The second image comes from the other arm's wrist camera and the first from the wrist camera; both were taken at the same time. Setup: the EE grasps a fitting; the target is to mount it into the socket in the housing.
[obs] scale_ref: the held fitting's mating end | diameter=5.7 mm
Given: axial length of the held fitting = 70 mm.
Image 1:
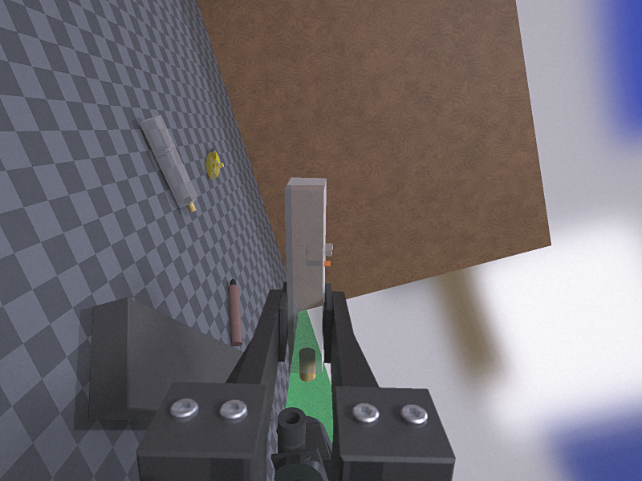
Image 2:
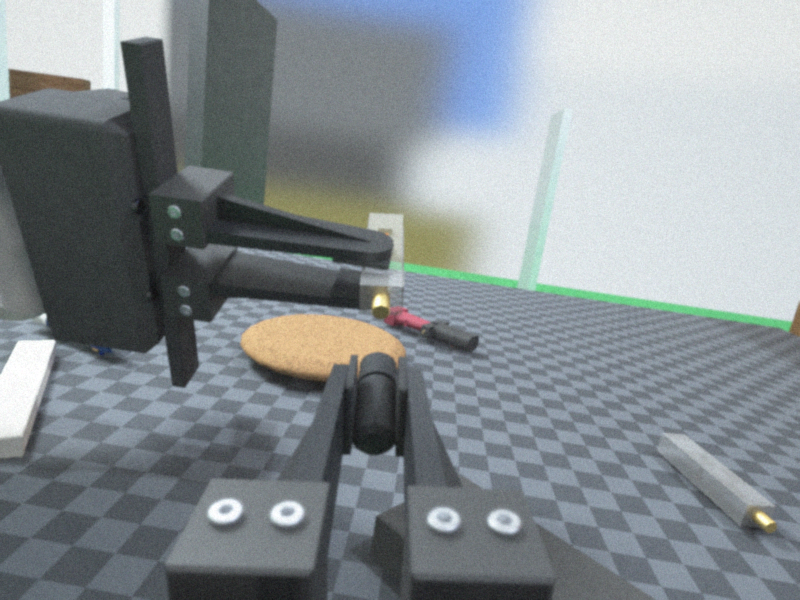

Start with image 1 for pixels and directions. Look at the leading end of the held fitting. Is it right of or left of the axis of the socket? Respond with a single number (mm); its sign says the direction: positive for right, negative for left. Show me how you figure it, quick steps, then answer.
Tip at [307, 376], socket at [291, 417]
Gap along the axis ≈ 19.9 mm
Pushed straight in, it lands at [305, 419]
Its miss has a component of 14.1 px right
Scale that way ≈ 2.69 px/mm
Offset = 14.1 / 2.69 = 5.2 mm
Final answer: 5.2
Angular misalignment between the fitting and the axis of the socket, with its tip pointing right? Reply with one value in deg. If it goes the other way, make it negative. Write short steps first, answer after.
Tip at [307, 376]
50 mm back along its center line: [306, 246]
If it were straight, that would be at [311, 246]
The difference has a component of 5.0 px left
At about 3.24 px/mm, that's 5.0 / 3.24 = 1.5 mm
Its rear end leans asin(1.5 / 50) = 2° that way, so its tip points right
Final answer: 2
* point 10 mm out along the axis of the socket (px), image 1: [292, 396]
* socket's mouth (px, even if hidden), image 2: [378, 366]
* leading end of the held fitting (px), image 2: [380, 312]
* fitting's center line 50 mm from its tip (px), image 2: [384, 245]
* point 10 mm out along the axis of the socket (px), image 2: [379, 345]
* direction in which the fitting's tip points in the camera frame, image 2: [0.00, 0.51, -0.86]
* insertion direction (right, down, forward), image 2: [0.00, 0.54, -0.84]
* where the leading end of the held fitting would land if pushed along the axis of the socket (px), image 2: [378, 351]
